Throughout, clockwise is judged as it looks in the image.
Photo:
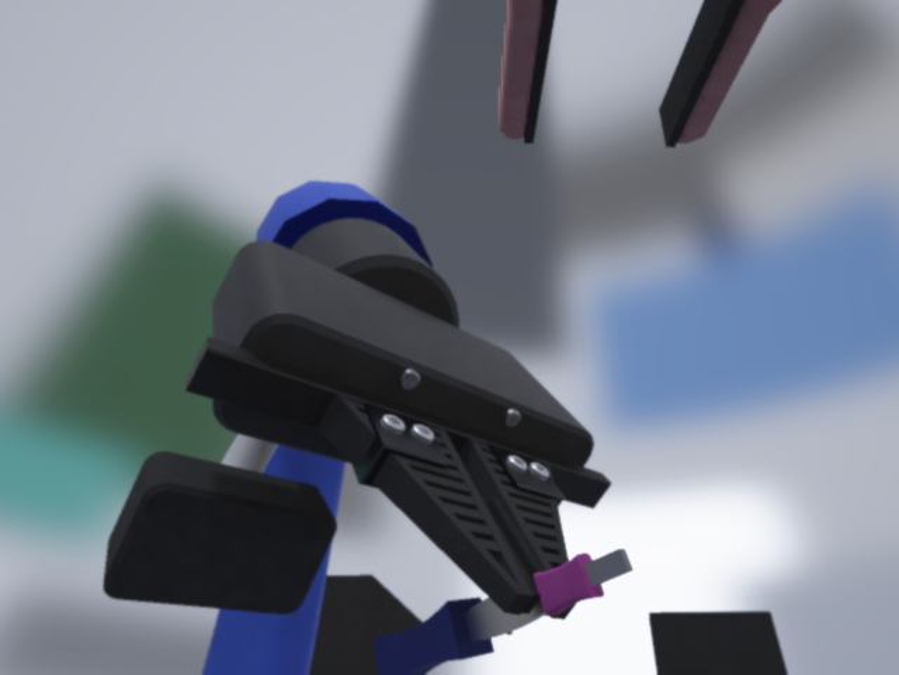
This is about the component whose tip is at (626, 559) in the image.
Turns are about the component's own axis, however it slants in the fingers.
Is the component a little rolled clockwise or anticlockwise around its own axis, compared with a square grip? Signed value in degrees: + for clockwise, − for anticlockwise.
-11
